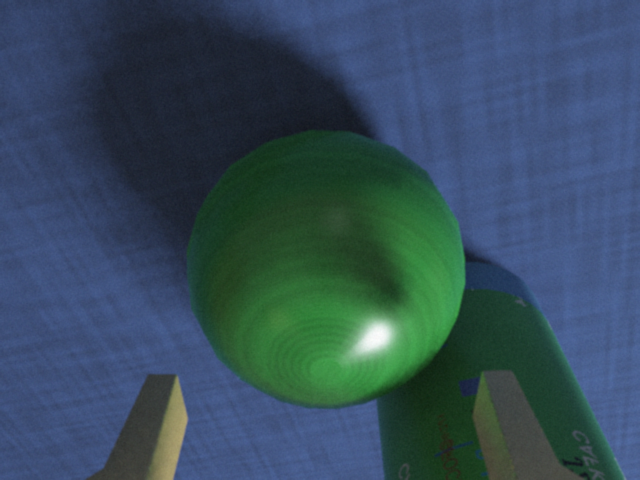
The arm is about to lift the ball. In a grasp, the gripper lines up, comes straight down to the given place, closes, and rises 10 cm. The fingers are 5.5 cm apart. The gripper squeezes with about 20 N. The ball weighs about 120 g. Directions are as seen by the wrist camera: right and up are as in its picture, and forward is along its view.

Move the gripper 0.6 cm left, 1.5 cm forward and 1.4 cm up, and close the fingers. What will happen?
It slips out of the fingers as they lift.

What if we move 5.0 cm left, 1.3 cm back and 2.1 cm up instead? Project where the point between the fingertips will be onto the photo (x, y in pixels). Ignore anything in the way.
[24, 292]

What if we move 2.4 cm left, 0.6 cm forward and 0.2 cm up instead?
[206, 378]
